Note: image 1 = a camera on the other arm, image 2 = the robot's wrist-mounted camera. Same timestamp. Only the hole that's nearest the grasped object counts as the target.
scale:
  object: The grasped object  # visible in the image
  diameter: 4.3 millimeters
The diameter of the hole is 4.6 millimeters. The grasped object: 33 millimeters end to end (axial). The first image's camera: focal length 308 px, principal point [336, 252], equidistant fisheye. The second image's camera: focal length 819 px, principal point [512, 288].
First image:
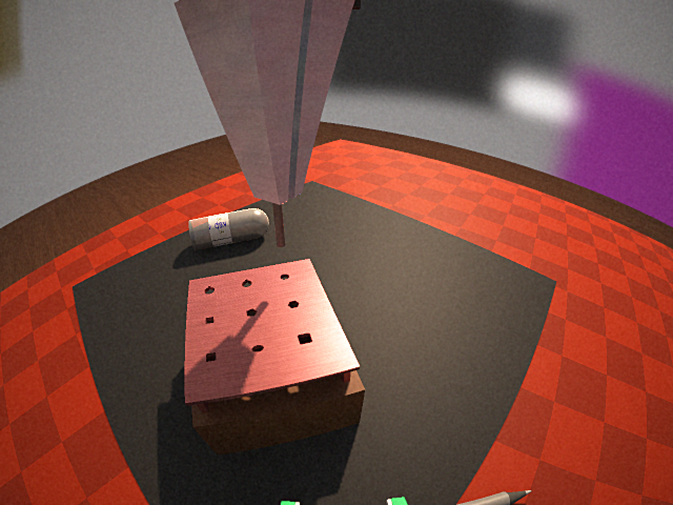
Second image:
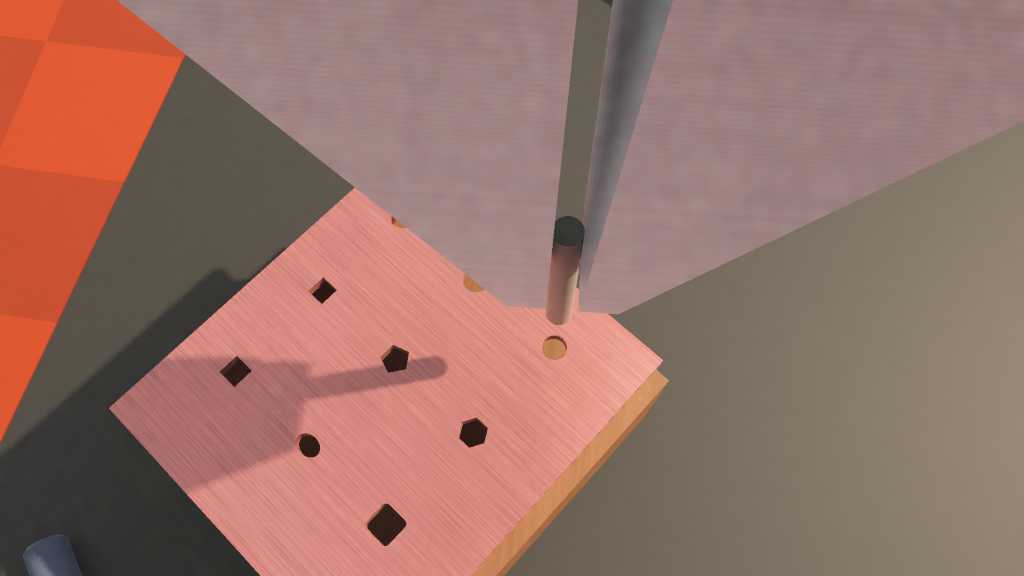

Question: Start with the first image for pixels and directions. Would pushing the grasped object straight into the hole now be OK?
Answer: Yes. It's lined up and straight, so slide it straight in.
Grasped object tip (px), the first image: [281, 245]
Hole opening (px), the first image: [284, 276]
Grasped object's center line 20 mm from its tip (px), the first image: [277, 208]
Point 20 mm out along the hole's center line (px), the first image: [281, 244]
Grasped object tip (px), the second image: [558, 312]
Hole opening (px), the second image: [554, 347]
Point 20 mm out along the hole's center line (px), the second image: [558, 312]
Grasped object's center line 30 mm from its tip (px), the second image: [567, 239]
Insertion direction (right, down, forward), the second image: [0.01, 0.36, 0.93]
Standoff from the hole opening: 19.8 mm
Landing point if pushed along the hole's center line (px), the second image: [554, 347]
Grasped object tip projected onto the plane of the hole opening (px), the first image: [284, 276]
